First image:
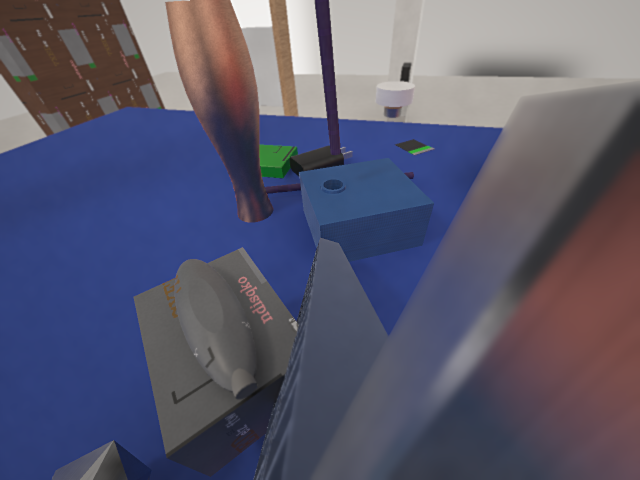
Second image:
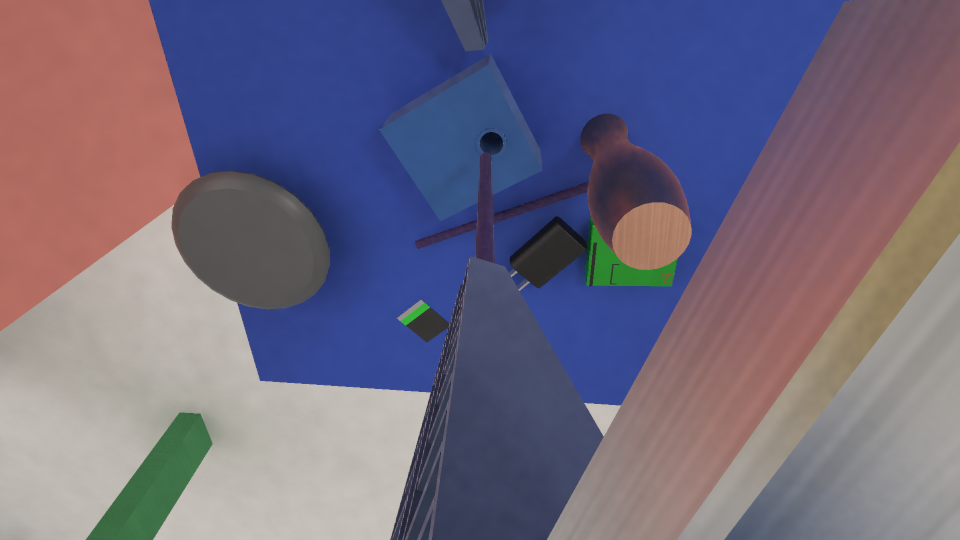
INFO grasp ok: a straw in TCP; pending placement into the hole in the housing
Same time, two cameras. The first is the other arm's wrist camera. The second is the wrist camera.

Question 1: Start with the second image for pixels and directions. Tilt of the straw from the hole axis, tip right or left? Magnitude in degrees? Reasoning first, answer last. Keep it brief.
Tip at (485, 158)
50 mm back along its center line: (485, 188)
If it were straight, that would be at (479, 196)
The difference has a component of 4.6 px right
At about 2.23 px/mm, that's 4.6 / 2.23 = 2.1 mm
Its back end leans asin(2.1 / 50) = 2° that way, so its tip points left
Answer: 2 degrees left
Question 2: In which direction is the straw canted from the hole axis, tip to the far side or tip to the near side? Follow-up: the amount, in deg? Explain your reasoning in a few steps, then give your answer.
If it were straight, the straw would be seen about 20° from end-on
It's seen about 15° from end-on
Its back end leans 20 - 15 = 5° to the near side, so its tip points to the far side
Answer: 5 degrees to the far side
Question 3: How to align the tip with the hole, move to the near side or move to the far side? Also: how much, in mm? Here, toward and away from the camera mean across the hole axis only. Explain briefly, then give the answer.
The second image: tip at (485, 158), hole at (491, 143)
The first image: tip at (335, 152), hole at (333, 184)
Let g be the gap along the axis, d the offset away from the second image's camera, and s the offset to the right in the second image
s ≈ -2.0 mm
In the second image it looks 7.8 mm out along the axis: 0.32 g + 0.95 d + 0.01 s = 7.8
In the first image it looks 19.2 mm out along the axis: 0.86 g + 0.46 d + 0.19 s = 19.2
Solving: g = 22.4 mm, d = 0.7 mm
Answer: 0.7 mm to the near side
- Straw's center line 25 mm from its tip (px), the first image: (331, 110)
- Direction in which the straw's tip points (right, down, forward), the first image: [0.11, 0.69, 0.71]
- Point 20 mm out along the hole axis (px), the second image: (489, 155)
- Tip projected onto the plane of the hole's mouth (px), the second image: (487, 144)
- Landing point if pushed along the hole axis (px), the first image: (336, 184)
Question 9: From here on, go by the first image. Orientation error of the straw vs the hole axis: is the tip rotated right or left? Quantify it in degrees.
4 degrees right
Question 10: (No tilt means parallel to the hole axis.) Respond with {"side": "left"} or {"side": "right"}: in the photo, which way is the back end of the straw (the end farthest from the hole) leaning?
{"side": "left"}
